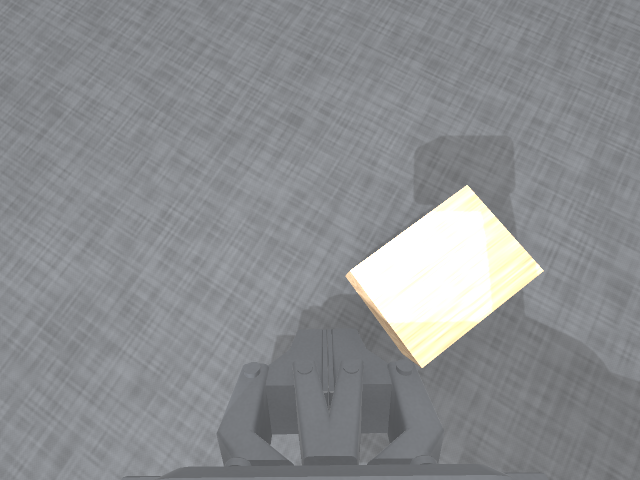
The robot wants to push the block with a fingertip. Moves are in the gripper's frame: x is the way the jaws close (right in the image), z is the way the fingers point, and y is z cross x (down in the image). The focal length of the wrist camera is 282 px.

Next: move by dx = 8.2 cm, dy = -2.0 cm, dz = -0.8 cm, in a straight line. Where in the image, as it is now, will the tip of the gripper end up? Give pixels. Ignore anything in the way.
(588, 313)

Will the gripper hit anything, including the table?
Yes

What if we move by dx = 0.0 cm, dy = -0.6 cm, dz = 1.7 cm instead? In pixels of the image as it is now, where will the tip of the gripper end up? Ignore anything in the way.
(326, 309)
